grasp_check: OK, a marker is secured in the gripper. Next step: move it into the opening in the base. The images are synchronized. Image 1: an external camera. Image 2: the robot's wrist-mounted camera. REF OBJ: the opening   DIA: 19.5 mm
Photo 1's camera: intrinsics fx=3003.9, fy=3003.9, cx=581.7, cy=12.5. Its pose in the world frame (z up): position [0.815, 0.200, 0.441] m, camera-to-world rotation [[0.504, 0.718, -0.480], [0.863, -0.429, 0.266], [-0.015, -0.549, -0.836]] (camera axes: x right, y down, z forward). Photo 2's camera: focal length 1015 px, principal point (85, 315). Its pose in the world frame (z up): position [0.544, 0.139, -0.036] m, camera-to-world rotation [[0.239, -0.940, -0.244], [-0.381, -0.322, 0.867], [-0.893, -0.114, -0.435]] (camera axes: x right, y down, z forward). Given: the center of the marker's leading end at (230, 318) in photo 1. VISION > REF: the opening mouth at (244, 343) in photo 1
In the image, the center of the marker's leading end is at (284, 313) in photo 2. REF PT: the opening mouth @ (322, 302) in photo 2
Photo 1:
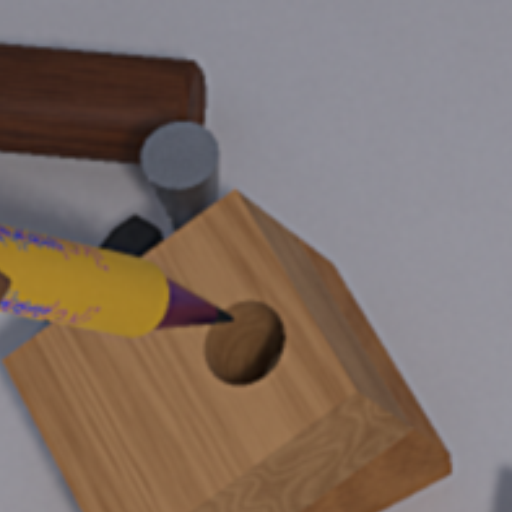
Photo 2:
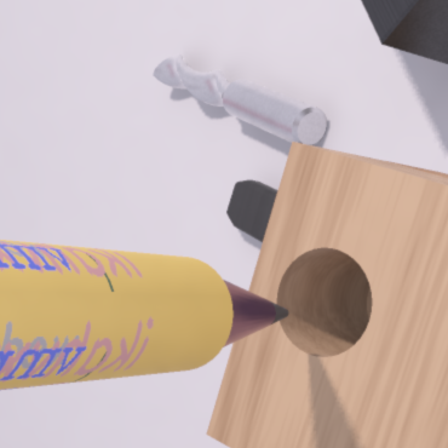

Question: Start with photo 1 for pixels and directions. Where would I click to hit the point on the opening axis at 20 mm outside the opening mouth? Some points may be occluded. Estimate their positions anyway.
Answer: (206, 317)
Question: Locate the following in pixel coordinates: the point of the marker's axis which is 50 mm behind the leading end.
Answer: (102, 290)
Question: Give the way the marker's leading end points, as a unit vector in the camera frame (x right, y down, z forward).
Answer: [0.42, 0.21, 0.88]
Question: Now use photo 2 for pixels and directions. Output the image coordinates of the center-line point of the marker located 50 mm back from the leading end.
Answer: (136, 313)
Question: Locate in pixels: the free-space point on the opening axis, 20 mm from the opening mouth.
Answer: (256, 301)
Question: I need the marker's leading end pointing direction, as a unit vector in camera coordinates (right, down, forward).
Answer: [0.56, 0.00, 0.83]
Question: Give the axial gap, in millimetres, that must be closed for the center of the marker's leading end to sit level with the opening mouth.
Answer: 8.2 mm
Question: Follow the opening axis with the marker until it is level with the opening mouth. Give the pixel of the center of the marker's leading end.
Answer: (310, 312)
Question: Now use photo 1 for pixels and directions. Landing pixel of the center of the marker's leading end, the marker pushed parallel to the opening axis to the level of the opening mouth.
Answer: (245, 329)
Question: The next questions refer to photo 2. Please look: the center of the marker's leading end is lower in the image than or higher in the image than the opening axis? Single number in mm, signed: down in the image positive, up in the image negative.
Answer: 1.9
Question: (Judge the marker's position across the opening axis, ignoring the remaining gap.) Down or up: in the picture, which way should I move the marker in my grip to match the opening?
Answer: up
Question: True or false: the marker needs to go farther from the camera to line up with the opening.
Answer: False
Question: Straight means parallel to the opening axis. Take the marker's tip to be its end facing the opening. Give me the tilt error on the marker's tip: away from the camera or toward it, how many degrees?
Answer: Away from the camera, 11°
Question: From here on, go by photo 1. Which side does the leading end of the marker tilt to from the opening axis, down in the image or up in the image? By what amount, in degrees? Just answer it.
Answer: Up, 9°
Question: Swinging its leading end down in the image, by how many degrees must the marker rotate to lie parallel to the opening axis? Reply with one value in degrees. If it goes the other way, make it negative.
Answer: 9
